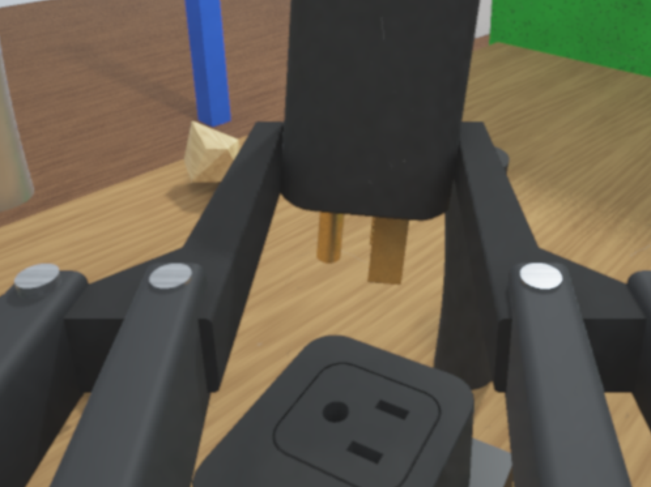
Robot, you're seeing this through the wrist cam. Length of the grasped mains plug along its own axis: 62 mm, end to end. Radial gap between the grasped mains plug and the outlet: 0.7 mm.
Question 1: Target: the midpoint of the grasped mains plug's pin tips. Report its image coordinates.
[358, 260]

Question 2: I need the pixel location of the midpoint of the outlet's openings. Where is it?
[358, 421]

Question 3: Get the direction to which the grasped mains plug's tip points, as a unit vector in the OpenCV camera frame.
[-0.10, 0.94, 0.34]

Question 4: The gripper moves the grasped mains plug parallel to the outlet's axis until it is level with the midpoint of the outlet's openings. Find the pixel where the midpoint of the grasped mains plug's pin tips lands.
[361, 427]

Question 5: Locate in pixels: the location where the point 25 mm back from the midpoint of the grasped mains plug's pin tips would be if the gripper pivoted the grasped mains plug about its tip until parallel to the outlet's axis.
[355, 145]

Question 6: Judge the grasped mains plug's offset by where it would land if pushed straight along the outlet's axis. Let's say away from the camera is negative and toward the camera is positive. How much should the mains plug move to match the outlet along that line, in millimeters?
-2 mm

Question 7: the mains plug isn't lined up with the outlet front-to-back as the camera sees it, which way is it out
forward, toward the camera

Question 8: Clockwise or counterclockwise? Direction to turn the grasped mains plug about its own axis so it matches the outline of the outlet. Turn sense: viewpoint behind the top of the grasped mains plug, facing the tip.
Clockwise

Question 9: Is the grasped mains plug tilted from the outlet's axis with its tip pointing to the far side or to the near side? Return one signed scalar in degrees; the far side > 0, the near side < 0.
-1

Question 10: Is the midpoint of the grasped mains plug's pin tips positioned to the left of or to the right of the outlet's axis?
Right

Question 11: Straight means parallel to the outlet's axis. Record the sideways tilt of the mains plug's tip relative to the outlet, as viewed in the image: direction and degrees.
Left, 6°

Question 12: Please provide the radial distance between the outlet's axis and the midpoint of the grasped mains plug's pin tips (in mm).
2

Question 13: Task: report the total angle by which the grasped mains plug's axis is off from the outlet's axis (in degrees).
6
